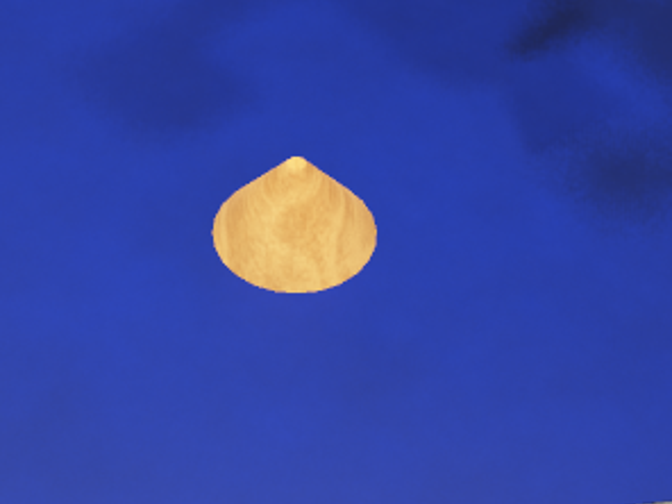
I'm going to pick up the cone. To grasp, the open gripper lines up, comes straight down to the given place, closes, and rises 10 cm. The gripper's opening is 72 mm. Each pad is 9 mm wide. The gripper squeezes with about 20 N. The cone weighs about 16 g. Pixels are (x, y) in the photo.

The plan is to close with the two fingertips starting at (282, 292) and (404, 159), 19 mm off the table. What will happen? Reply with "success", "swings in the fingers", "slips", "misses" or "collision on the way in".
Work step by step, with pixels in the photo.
Way in: clear.
Between the pads: nothing. They close 4 mm to the side of it.
Answer: misses
